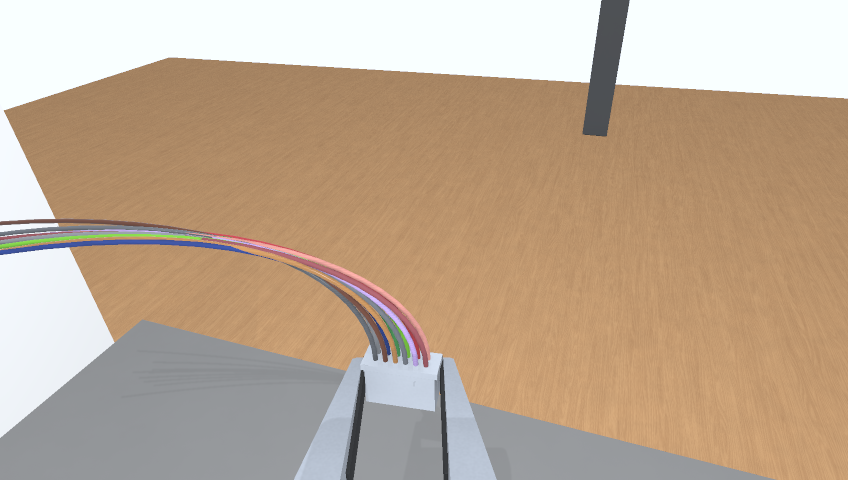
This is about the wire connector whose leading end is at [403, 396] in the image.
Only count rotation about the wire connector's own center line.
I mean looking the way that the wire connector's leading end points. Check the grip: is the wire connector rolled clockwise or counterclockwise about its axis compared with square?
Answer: Clockwise
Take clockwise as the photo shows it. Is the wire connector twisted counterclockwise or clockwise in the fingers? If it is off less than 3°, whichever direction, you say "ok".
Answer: Clockwise
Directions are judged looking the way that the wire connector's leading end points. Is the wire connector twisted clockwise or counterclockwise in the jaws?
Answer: Clockwise
